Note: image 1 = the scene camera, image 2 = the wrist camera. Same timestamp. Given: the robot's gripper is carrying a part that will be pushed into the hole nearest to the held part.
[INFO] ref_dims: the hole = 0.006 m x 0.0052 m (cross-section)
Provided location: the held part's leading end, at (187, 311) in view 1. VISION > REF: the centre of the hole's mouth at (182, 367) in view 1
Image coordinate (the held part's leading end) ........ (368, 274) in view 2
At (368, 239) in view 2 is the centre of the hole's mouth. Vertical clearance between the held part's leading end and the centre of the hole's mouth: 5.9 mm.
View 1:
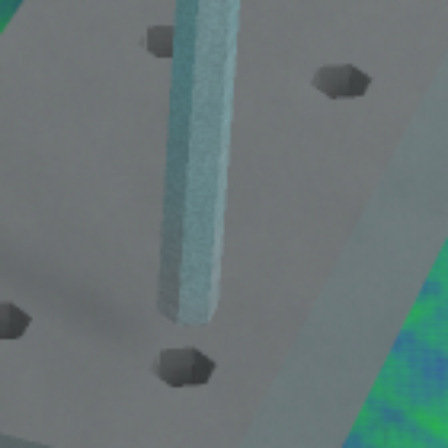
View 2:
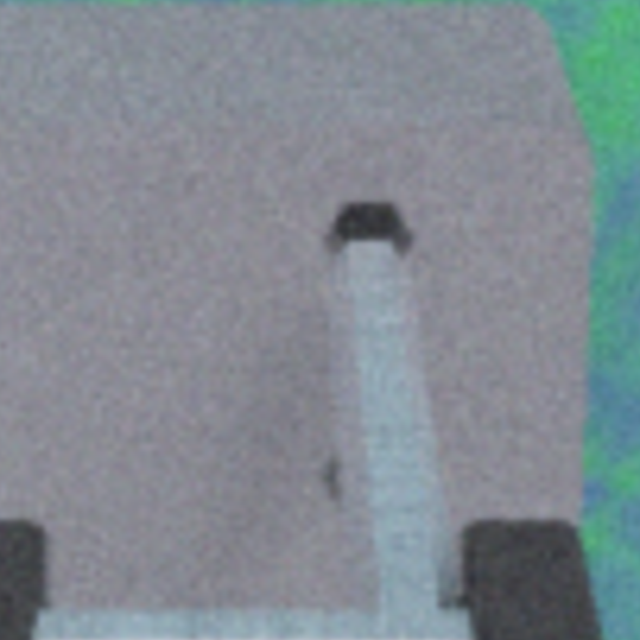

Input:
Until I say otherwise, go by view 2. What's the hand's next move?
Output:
It's lined up and straight, so guide it straight in.
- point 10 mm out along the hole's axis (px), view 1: (188, 274)
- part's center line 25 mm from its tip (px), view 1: (203, 67)
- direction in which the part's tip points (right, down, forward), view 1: [-0.03, 0.73, 0.68]
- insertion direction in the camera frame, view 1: [-0.03, 0.73, 0.68]
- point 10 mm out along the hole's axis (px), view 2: (374, 299)
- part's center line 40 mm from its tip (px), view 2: (401, 579)
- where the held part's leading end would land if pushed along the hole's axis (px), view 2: (364, 239)
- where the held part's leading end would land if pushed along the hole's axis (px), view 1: (183, 365)
